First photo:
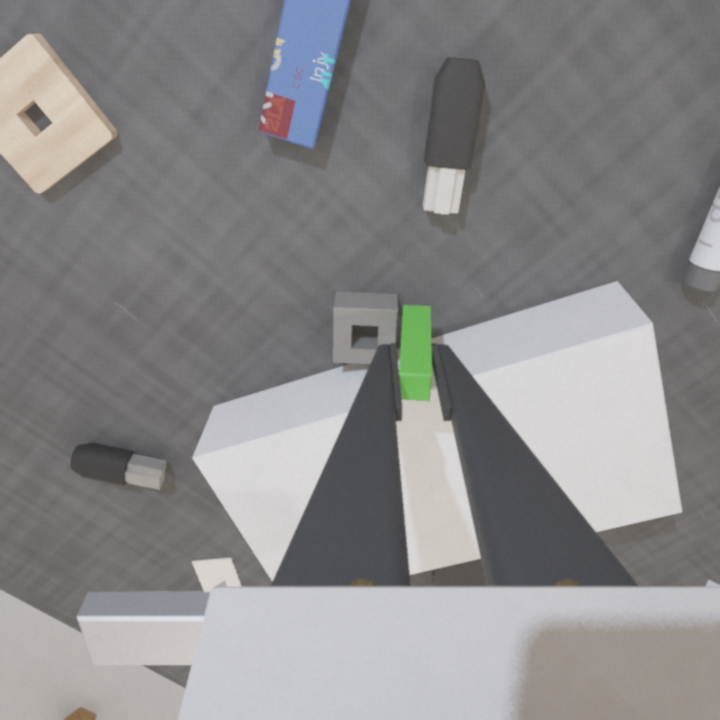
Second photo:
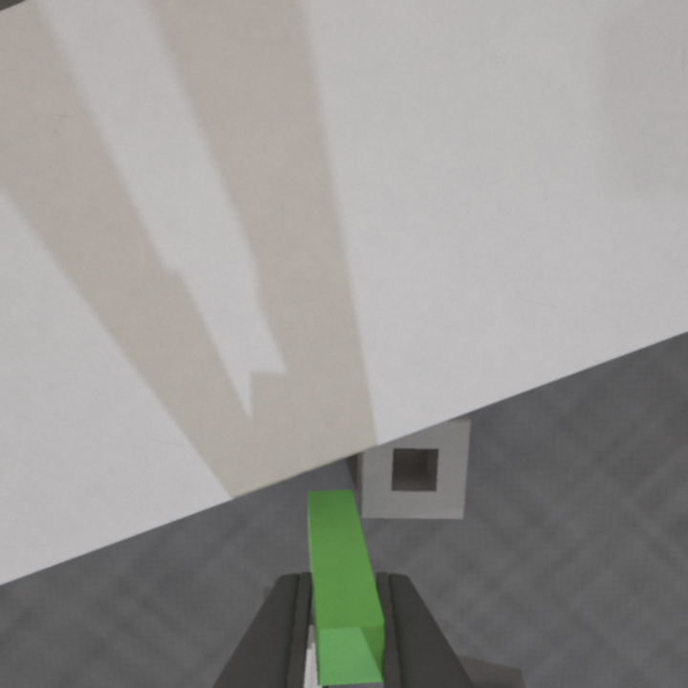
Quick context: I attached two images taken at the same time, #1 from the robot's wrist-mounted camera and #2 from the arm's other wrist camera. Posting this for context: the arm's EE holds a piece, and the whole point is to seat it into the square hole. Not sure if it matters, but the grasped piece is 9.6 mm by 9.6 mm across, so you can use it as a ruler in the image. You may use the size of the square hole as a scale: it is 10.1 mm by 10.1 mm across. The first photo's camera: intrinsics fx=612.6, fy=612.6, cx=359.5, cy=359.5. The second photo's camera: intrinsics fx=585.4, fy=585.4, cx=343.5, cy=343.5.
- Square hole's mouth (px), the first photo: (364, 337)
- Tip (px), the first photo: (416, 317)
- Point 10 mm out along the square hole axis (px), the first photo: (363, 350)
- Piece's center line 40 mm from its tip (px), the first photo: (414, 376)
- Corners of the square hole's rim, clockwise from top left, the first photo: (351, 324), (378, 326), (377, 349), (350, 348)
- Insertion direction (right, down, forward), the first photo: [0.03, -0.50, 0.86]
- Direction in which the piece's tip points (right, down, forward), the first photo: [0.09, -0.52, 0.85]
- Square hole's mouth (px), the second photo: (414, 470)
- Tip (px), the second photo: (329, 510)
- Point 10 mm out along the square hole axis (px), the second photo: (422, 489)
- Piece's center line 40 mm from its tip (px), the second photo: (346, 626)
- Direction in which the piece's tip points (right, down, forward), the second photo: [-0.09, -0.17, 0.98]
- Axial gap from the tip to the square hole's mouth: 0.5 mm
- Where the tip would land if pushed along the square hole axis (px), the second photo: (329, 509)
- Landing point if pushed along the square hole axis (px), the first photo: (416, 316)
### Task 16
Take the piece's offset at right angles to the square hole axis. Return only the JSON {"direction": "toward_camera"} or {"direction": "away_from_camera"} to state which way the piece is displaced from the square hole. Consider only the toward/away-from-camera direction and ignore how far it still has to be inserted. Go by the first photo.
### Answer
{"direction": "toward_camera"}
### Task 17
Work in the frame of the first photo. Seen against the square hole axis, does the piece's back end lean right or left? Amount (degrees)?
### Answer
Left, 3°
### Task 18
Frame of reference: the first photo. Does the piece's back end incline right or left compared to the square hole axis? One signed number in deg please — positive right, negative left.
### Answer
-3
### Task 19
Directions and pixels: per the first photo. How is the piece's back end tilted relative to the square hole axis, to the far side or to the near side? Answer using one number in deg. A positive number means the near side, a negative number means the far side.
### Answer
-1
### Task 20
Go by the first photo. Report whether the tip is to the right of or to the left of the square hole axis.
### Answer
Right
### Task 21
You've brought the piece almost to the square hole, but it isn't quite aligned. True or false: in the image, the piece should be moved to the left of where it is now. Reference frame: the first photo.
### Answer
True
